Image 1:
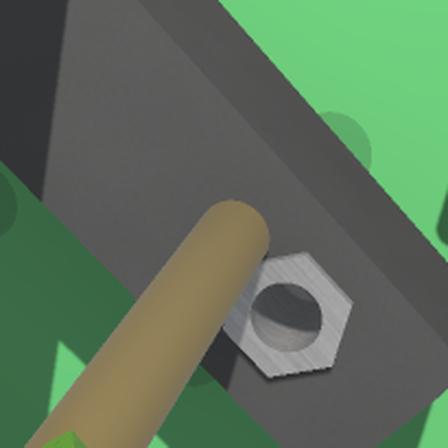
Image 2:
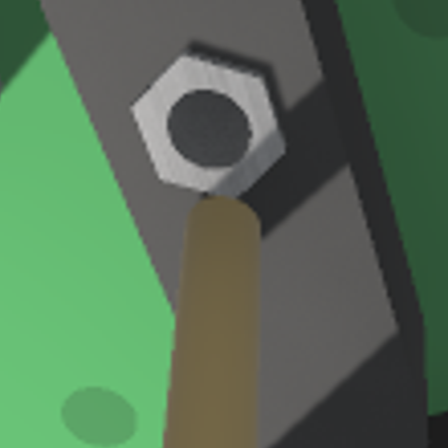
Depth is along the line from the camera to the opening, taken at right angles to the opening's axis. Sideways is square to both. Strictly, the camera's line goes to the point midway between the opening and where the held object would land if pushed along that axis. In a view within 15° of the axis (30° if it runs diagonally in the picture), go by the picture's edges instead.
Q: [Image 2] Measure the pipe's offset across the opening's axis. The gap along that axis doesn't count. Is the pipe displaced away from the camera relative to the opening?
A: Yes
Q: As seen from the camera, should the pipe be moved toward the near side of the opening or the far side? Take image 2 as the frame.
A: near
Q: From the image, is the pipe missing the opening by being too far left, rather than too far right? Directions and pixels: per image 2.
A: No
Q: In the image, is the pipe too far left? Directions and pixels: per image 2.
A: No
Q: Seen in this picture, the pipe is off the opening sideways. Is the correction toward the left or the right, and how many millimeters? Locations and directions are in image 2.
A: Toward the left, 4.4 mm
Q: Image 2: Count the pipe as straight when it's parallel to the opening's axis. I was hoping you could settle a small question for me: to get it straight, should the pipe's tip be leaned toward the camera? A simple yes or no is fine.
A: Yes
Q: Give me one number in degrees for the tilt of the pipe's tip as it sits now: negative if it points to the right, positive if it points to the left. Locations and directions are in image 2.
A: +2.9°
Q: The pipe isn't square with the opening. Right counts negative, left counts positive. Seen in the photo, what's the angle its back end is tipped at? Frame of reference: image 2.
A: -2.9°
